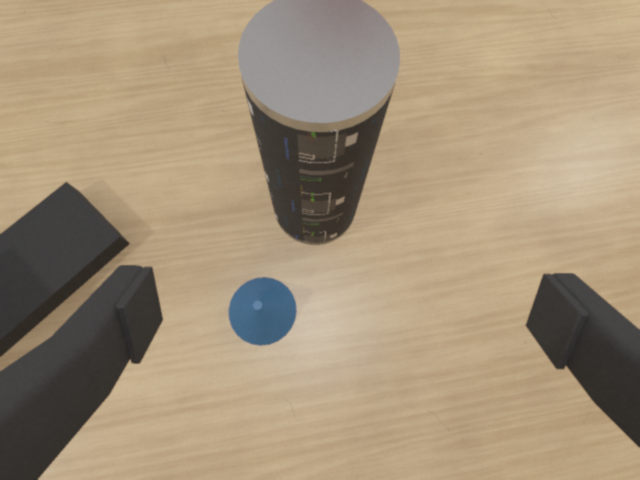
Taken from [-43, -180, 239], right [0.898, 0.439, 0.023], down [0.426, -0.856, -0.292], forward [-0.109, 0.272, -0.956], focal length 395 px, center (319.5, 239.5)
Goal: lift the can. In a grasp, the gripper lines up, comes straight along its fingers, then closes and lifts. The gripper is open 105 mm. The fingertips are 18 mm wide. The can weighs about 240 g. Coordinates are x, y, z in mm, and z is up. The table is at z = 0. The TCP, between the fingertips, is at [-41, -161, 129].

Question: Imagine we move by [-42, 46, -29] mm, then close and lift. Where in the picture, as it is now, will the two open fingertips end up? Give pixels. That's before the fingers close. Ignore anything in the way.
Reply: [159, 152] and [426, 158]

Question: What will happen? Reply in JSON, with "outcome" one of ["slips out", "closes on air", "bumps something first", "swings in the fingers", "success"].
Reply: {"outcome": "slips out"}

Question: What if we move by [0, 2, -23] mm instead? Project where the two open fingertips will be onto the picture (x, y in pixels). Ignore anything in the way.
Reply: [187, 298] and [499, 303]

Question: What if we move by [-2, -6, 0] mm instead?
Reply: [140, 309] and [519, 315]
